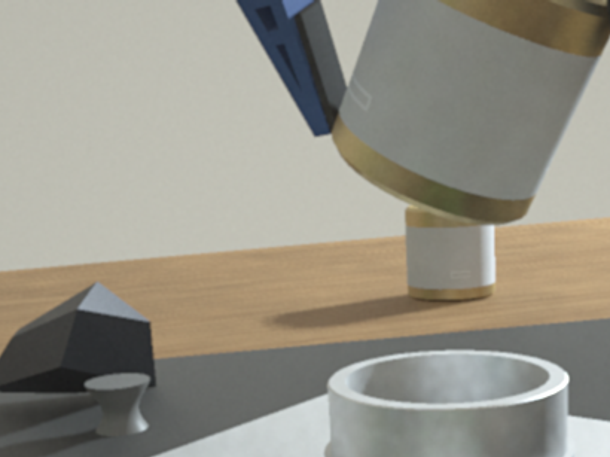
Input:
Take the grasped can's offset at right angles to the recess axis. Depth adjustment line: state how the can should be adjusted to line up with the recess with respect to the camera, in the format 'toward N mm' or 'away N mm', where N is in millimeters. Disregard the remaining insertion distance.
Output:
away 10.9 mm

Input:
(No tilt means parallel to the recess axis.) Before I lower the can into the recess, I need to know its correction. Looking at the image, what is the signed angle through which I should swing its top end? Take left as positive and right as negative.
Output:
23.3°

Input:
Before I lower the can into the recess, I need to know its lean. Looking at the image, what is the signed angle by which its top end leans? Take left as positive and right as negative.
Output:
-23.3°

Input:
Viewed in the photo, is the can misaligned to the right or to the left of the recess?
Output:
Left

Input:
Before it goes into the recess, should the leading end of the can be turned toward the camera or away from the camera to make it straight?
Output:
toward
